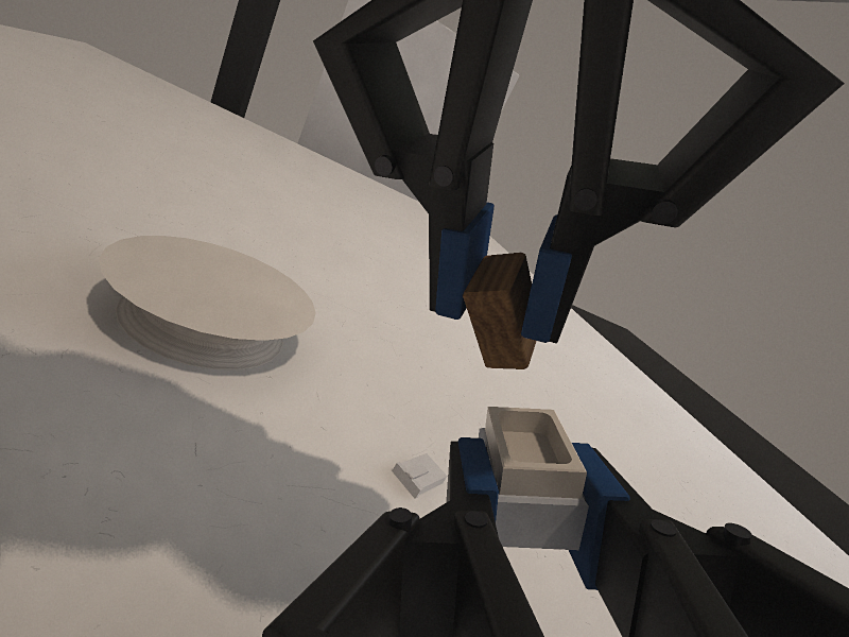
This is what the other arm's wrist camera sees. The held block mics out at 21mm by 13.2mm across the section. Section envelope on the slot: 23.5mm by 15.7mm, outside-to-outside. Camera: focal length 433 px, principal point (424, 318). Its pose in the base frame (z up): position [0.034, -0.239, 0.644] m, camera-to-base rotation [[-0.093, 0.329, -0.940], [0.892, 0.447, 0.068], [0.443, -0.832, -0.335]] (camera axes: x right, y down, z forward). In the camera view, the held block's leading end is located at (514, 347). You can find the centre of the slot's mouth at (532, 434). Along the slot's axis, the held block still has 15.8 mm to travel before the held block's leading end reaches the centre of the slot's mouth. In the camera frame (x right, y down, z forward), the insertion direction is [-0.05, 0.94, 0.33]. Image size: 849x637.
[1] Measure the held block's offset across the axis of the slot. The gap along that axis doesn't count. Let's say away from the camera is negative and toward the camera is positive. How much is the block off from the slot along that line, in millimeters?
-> -21.0 mm

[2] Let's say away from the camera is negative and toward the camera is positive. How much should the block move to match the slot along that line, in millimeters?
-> +21.0 mm

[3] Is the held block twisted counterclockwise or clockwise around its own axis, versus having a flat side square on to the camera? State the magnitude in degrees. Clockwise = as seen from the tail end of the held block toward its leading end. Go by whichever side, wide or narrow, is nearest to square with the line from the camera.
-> 23° clockwise

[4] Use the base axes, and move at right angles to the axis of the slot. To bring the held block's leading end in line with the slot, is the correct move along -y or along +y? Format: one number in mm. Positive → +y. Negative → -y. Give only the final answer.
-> 4.1

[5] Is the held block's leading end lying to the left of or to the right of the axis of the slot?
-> Left

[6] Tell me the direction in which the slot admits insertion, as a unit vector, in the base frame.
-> [0.00, 0.40, -0.92]

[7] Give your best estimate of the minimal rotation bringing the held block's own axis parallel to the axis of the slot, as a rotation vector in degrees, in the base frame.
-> [-20, -14, -6]

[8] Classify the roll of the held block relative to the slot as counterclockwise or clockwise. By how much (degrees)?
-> 25° clockwise

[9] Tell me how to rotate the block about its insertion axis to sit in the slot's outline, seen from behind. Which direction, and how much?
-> Counterclockwise, 25 degrees

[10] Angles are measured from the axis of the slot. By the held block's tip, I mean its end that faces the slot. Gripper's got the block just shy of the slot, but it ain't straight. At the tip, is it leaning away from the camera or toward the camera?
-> Away

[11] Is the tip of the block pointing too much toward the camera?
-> No

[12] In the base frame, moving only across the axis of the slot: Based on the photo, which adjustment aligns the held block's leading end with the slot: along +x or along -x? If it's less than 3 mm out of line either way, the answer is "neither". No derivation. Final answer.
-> +x

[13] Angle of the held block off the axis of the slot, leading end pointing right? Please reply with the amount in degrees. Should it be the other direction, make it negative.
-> 17

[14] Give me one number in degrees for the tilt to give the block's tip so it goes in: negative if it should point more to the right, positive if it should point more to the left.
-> +17°

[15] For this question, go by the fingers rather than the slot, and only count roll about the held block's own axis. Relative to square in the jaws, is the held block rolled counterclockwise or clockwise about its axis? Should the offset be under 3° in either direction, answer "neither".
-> neither
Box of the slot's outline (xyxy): [496, 410, 574, 464]
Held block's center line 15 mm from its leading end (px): (503, 307)
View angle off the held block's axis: 52°
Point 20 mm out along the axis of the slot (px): (542, 367)
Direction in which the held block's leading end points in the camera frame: [0.31, 0.80, 0.52]
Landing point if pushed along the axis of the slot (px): (508, 392)
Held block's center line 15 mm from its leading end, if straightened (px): (520, 300)
